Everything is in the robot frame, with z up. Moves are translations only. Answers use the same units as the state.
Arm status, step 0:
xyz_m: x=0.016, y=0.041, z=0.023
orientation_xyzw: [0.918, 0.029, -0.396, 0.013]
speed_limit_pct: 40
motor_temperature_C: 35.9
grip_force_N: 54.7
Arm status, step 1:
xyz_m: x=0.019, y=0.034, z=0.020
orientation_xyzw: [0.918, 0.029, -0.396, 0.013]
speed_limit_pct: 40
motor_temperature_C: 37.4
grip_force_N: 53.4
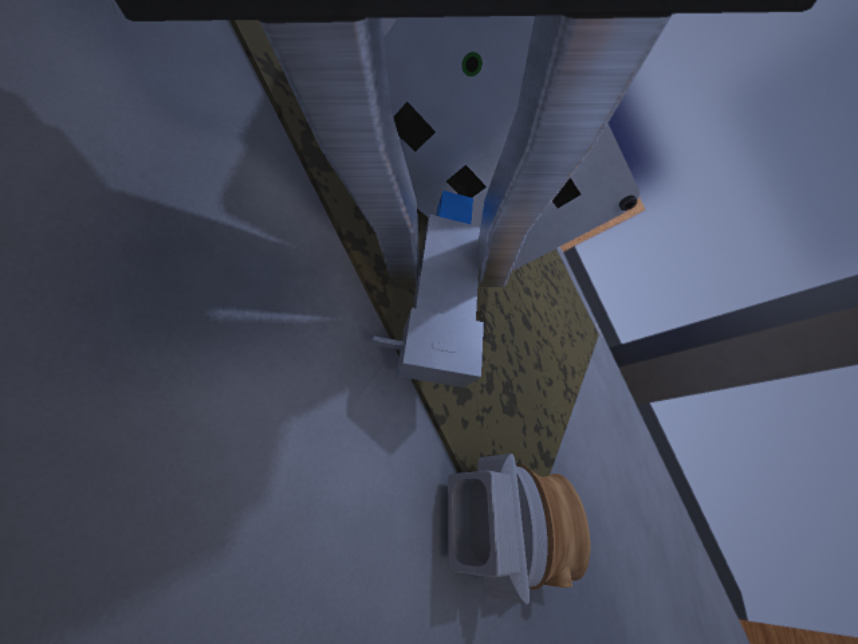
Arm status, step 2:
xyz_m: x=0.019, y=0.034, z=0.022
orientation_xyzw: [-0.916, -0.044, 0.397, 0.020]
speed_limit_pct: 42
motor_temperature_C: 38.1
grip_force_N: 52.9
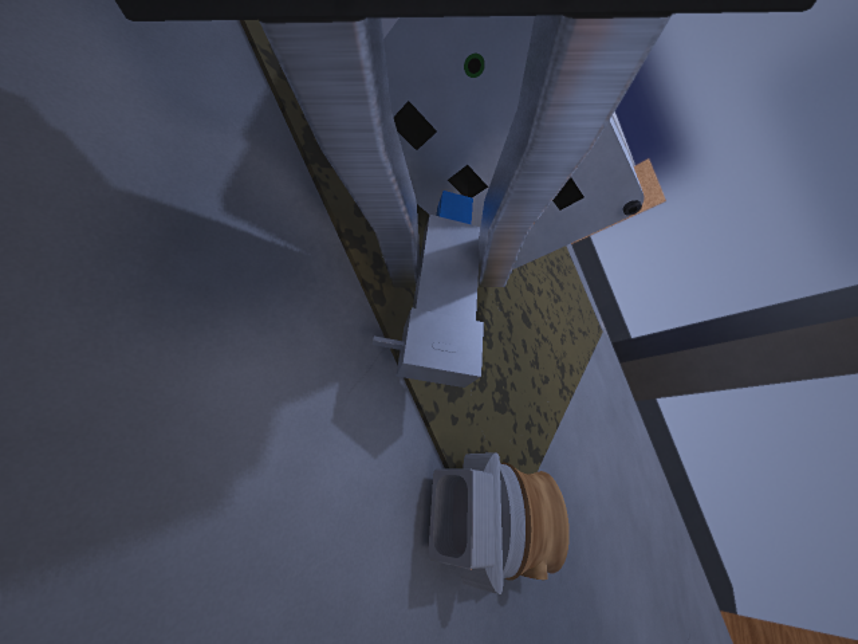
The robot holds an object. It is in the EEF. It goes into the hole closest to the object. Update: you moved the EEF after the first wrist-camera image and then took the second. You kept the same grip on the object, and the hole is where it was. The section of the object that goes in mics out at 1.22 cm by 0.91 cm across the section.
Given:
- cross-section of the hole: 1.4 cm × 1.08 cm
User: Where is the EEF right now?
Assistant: x=0.019, y=0.034, z=0.022
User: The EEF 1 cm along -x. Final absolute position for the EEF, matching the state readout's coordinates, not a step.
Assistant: x=0.009, y=0.034, z=0.022
